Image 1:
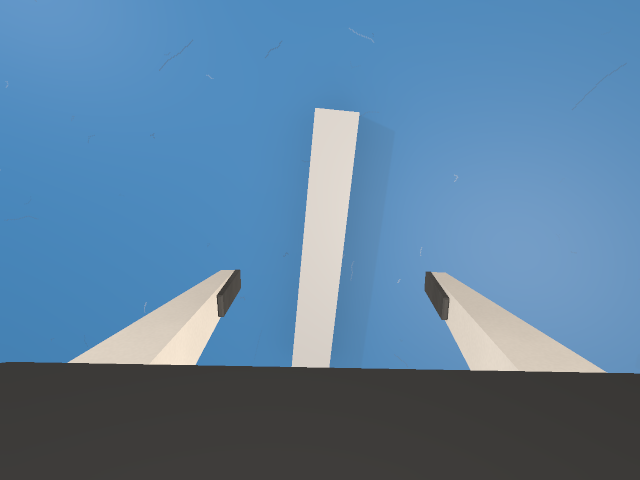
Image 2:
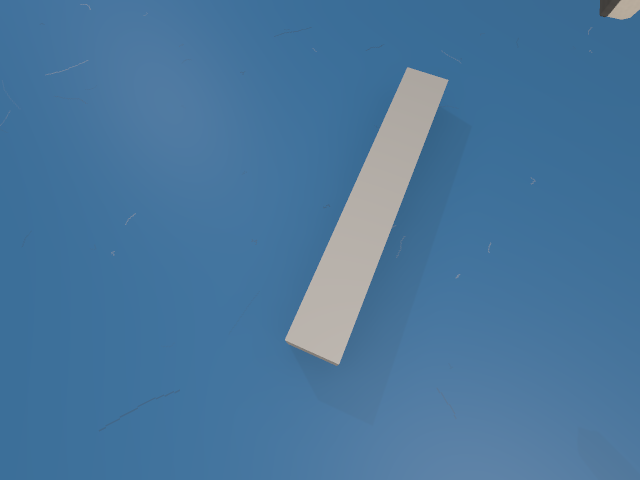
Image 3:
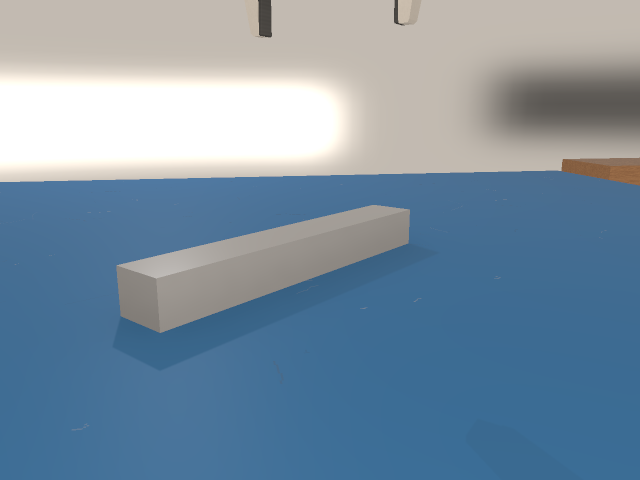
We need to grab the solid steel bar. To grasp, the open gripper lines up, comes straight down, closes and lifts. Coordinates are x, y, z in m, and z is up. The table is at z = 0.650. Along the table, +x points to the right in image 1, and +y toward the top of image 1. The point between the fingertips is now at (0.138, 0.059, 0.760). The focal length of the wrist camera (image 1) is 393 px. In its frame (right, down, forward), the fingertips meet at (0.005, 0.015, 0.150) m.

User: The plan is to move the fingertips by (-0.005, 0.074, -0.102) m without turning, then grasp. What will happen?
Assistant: The fingers miss it, and close on air.

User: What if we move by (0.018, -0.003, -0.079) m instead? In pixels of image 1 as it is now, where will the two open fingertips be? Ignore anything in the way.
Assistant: (302, 235) and (424, 236)

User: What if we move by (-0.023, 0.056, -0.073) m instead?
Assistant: (222, 129) and (355, 129)

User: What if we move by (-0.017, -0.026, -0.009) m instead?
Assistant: (210, 327) and (374, 329)

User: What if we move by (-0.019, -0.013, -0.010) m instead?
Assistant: (204, 299) and (371, 301)
